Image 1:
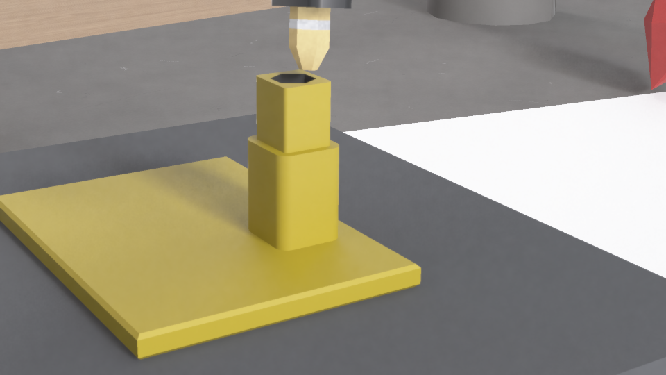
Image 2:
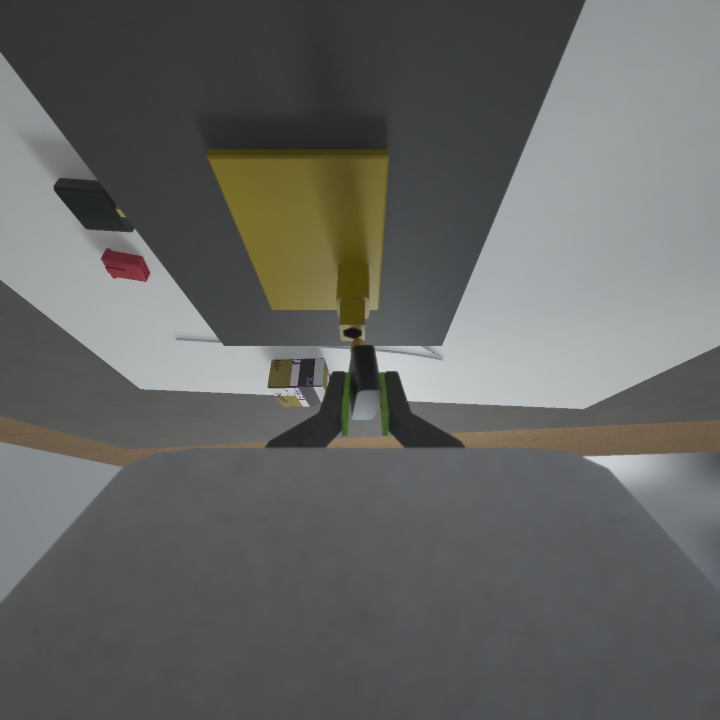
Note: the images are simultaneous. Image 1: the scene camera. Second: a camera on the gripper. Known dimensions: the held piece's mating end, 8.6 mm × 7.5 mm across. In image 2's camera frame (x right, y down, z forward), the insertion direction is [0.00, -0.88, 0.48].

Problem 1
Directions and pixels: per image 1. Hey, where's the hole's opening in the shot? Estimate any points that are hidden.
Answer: (293, 78)
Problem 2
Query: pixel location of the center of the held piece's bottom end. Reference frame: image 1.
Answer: (308, 69)
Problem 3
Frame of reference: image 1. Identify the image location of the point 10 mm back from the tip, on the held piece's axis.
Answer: (309, 22)
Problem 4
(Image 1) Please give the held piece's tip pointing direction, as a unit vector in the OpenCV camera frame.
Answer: [-0.04, 0.99, 0.16]
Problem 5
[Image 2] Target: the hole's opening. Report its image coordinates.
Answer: (352, 333)
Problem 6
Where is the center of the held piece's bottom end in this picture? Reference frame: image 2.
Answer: (357, 339)
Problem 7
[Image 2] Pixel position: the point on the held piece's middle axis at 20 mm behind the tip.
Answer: (362, 375)
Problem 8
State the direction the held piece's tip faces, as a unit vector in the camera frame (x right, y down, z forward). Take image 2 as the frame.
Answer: [-0.11, -0.80, 0.59]
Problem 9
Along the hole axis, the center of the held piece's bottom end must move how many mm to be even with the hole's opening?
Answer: 2.1 mm
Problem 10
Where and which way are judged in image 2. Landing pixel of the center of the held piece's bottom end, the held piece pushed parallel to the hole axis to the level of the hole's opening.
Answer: (357, 336)
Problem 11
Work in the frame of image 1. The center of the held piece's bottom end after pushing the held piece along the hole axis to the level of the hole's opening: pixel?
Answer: (308, 79)
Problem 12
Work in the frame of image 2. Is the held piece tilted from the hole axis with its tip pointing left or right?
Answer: Left
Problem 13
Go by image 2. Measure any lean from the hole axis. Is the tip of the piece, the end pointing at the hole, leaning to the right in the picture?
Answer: No
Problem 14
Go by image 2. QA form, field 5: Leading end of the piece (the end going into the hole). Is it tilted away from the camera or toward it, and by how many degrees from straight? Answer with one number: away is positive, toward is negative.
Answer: 8.2°
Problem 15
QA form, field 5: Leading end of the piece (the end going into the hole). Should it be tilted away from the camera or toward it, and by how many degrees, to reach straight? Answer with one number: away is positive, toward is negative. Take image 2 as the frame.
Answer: -8.2°
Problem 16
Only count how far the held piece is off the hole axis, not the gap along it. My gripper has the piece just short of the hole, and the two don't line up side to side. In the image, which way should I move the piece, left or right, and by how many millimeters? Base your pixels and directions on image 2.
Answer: Left, 2.4 mm
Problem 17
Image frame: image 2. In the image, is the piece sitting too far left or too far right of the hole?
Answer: Right
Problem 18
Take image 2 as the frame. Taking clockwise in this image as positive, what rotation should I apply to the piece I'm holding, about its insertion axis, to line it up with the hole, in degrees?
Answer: -8.5°
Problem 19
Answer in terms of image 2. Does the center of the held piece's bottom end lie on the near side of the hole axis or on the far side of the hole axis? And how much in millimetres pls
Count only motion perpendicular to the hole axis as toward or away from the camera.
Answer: 2.3 mm to the far side
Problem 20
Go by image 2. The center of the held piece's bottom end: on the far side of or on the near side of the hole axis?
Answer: Far side
